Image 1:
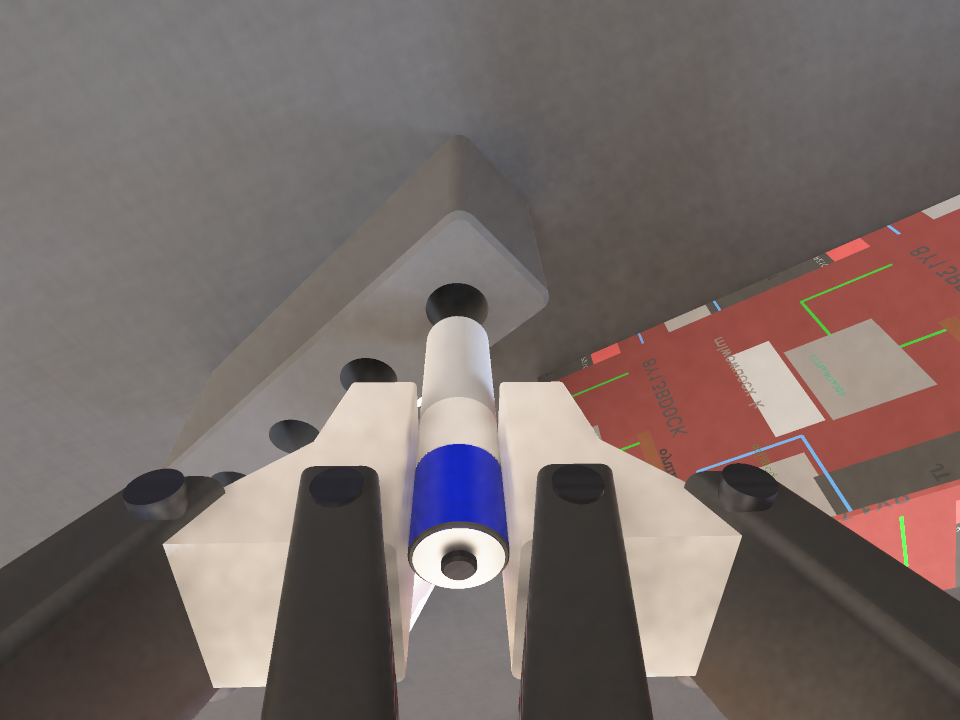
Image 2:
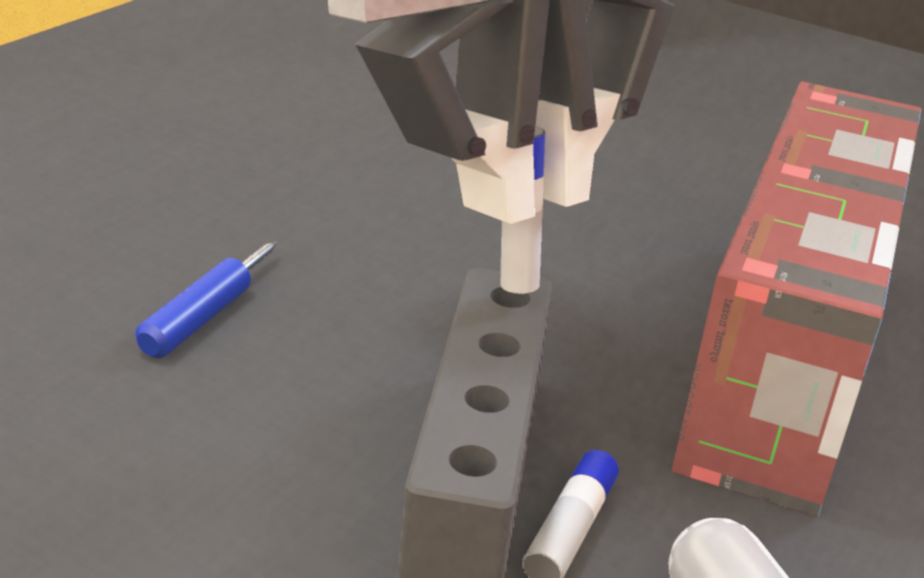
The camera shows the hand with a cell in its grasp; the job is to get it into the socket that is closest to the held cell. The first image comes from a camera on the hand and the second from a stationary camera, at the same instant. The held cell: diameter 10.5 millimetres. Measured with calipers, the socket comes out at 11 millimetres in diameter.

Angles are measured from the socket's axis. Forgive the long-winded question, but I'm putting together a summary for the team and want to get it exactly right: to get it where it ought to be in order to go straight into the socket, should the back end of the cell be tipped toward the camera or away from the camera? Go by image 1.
Away
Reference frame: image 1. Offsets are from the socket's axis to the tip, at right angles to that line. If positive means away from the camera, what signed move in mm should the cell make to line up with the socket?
-3.1 mm
